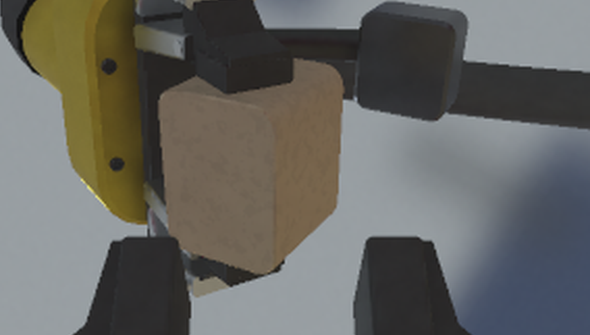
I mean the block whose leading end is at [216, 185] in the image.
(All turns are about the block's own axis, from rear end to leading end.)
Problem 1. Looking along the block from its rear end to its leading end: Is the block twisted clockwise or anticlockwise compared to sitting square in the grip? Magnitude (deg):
2° clockwise
